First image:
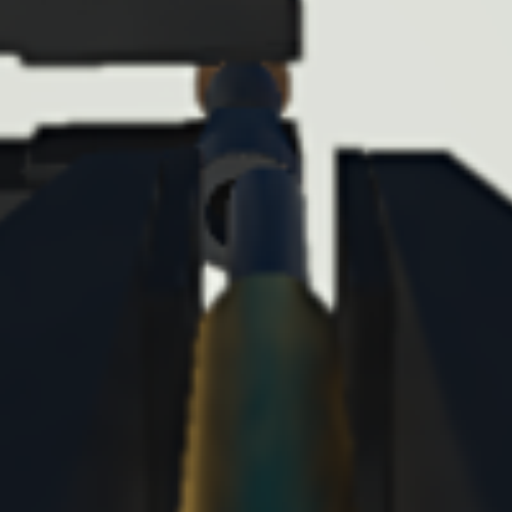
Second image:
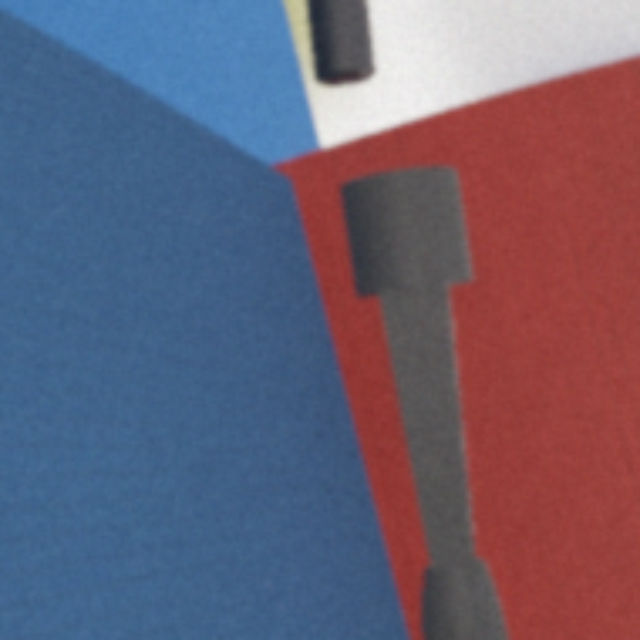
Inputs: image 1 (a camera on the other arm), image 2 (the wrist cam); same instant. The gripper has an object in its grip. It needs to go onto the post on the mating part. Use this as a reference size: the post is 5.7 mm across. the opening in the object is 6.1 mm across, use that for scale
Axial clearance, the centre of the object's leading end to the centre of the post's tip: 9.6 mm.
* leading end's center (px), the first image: [243, 214]
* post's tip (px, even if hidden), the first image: [267, 200]
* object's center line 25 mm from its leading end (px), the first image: [243, 148]
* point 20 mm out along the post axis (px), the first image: [266, 137]
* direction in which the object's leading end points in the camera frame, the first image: [0.01, 0.21, -0.98]
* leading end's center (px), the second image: [398, 176]
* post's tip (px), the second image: [345, 81]
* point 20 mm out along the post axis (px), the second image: [370, 298]
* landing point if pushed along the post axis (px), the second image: [386, 72]
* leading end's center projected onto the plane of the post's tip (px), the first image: [241, 249]

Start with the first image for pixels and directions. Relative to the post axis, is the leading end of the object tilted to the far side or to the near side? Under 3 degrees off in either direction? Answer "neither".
neither

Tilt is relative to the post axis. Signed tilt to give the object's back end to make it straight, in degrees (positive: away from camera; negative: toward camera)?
-1.9°

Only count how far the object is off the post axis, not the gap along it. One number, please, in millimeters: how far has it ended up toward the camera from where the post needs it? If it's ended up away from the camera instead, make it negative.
-3.8 mm

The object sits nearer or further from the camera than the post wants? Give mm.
Further, 3.8 mm.
